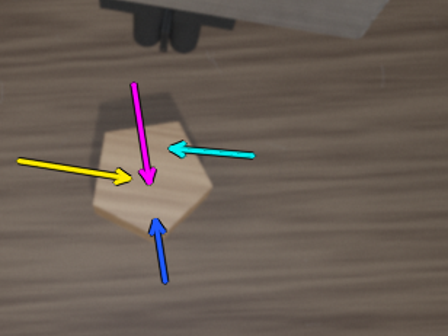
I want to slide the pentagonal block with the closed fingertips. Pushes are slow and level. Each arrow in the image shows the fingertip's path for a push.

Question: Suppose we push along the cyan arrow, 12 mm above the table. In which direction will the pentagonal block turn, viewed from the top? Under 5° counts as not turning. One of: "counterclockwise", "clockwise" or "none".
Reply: counterclockwise
